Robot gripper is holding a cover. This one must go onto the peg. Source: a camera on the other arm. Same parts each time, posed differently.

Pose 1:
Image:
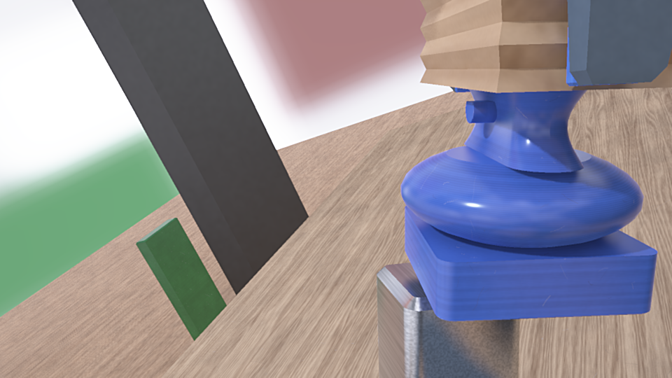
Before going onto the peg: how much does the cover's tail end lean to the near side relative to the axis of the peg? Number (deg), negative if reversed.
3

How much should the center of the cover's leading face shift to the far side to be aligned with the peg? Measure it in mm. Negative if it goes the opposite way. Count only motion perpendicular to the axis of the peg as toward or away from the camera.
5.7

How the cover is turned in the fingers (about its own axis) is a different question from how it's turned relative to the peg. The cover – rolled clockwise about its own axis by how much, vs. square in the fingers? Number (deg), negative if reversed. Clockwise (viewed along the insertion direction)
0

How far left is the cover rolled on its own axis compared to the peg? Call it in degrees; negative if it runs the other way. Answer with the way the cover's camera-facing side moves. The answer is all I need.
10

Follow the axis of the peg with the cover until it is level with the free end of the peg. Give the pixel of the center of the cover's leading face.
(508, 288)

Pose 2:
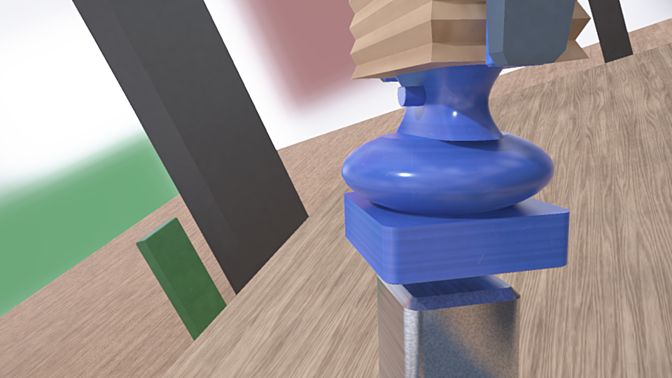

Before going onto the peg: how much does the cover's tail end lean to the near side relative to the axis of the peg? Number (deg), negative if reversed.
0

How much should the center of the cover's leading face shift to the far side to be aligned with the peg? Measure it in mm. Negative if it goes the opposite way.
0.0

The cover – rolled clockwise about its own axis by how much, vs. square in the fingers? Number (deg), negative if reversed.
0

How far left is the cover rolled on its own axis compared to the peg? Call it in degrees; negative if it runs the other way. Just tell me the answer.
0

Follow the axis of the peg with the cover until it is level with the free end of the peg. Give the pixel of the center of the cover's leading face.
(443, 275)

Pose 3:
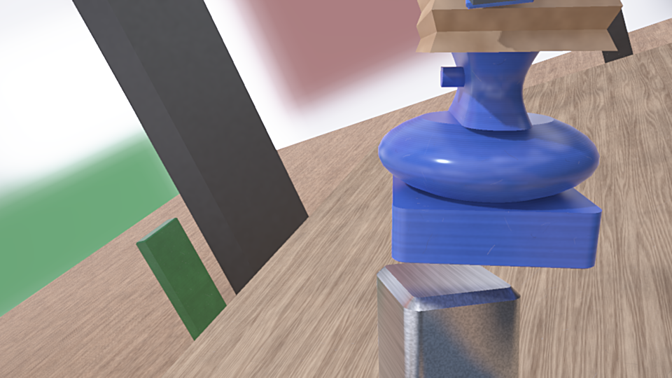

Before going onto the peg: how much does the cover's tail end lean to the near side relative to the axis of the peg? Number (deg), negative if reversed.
5

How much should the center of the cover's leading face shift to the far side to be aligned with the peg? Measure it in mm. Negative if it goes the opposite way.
-1.8

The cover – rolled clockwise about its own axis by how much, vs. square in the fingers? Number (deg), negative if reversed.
-8

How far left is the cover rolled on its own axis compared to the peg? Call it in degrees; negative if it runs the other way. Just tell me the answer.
18

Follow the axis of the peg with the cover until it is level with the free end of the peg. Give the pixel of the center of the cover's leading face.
(476, 274)
